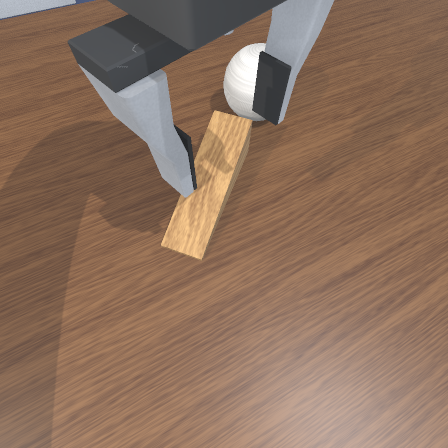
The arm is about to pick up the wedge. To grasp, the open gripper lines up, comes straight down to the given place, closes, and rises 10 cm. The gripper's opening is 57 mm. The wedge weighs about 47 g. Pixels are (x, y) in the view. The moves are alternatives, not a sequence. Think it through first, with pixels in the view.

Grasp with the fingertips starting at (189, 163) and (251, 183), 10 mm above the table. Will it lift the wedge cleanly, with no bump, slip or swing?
Way in: clear.
The fingers overlap it by 17 mm from their tips.
Width at the pads: 33 mm
Once gripped, the pads press on it head-on.
Weight: about 47 g
Center of mass: (216, 170), 1 mm horizontally from the middle of where it's gripped
The pads can hold that.
Answer: Yes

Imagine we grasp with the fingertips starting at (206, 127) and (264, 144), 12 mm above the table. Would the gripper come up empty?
Way in: clear.
The fingers overlap it by 24 mm from their tips.
Width at the pads: 32 mm
Once gripped, the pads press on it head-on.
Weight: about 47 g
Center of mass: (216, 170), 41 mm horizontally from the middle of where it's gripped
The pads can hold that.
Answer: No.

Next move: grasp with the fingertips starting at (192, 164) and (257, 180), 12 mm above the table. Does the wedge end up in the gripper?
Way in: clear.
The fingers overlap it by 15 mm from their tips.
Width at the pads: 33 mm
Once gripped, the pads press on it head-on.
Weight: about 47 g
Center of mass: (216, 170), 0 mm horizontally from the middle of where it's gripped
The pads can hold that.
Answer: Yes.

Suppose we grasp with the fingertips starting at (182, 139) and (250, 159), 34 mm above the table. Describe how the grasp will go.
Way in: clear.
Between the pads: nothing. They close 6 mm short of it.
Answer: The fingers miss it, and close on air.

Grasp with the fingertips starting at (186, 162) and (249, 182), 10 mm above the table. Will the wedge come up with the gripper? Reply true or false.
Way in: clear.
The fingers overlap it by 17 mm from their tips.
Width at the pads: 33 mm
Once gripped, the pads press on it head-on.
Weight: about 47 g
Center of mass: (216, 170), 1 mm horizontally from the middle of where it's gripped
The pads can hold that.
Answer: true

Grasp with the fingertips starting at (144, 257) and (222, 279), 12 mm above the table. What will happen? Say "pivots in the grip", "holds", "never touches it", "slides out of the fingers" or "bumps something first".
Way in: clear.
Between the pads: nothing. They close 38 mm to the side of it.
Answer: never touches it

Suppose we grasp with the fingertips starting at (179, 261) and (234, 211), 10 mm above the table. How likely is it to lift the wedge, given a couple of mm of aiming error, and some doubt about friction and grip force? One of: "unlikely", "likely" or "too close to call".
Way in: clear.
The fingers overlap it by 4 mm from their tips.
They only catch its edge, so the first finger pushes it aside.
Answer: unlikely

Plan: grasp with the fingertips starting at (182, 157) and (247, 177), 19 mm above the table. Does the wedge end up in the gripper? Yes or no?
Way in: clear.
The fingers overlap it by 7 mm from their tips.
Width at the pads: 33 mm
Once gripped, the pads press on it head-on.
Weight: about 47 g
Center of mass: (216, 170), 2 mm horizontally from the middle of where it's gripped
The pads can hold that.
Answer: Yes
